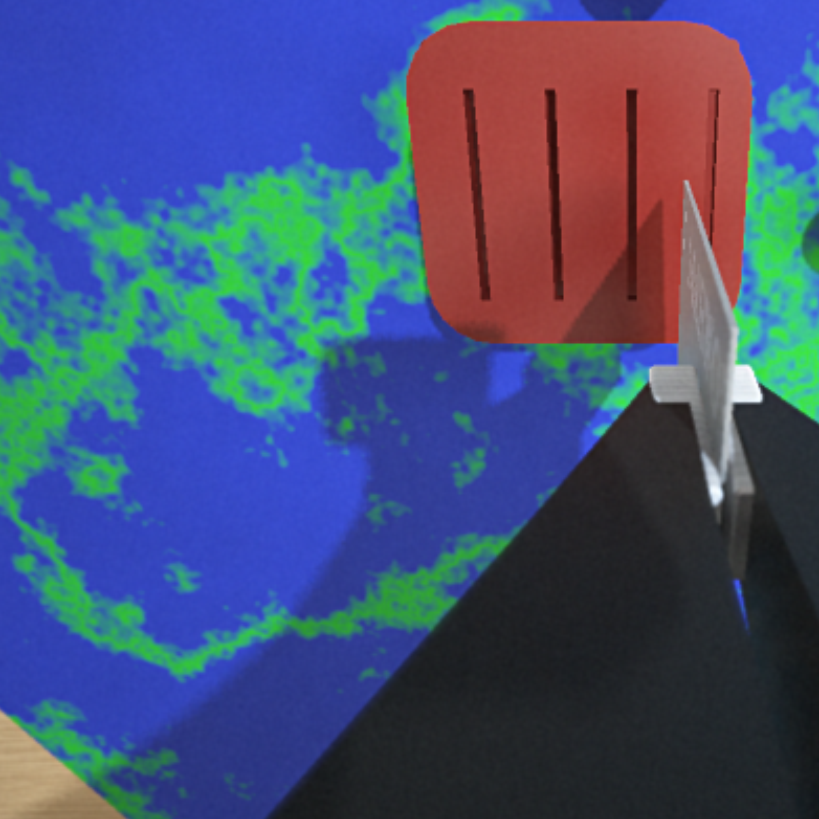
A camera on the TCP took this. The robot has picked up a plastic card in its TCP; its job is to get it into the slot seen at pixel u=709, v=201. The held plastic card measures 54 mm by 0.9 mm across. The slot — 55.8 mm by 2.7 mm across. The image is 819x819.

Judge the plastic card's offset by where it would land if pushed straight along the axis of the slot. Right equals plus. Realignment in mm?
7.7 mm
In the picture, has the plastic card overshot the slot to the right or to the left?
It has overshot to the left.
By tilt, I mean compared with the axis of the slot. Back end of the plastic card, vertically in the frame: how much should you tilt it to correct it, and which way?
6°, up
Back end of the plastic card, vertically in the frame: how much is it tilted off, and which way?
6°, down
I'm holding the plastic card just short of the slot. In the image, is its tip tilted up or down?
Up
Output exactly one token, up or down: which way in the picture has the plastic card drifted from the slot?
down
